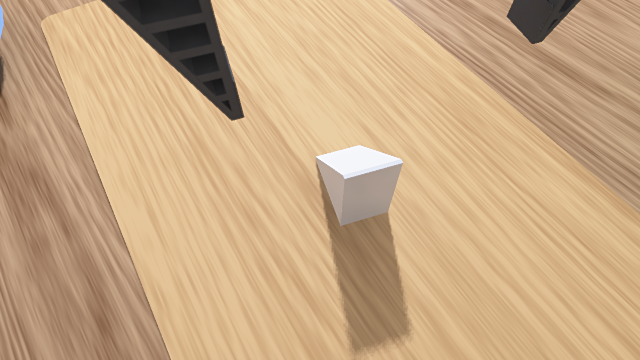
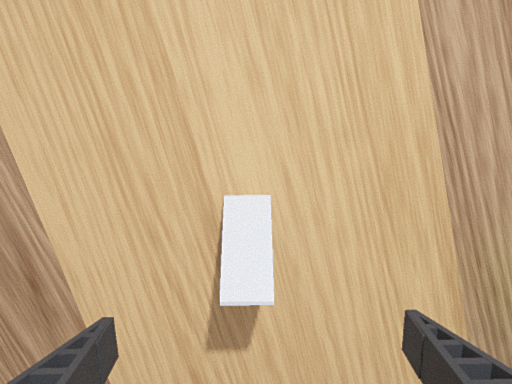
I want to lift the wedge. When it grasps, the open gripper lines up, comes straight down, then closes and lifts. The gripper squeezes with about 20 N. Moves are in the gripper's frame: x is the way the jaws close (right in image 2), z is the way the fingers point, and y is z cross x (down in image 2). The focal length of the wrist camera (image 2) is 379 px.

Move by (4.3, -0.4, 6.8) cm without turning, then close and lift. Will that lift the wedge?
No.

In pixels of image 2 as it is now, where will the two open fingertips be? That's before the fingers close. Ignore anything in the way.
(241, 249) and (435, 244)

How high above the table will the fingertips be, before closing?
2.2 cm

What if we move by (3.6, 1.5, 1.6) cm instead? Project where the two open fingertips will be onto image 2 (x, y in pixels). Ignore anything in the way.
(222, 342) and (473, 336)

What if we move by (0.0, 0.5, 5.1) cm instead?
(153, 282) and (363, 277)

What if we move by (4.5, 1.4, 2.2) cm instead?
(242, 331) and (485, 325)
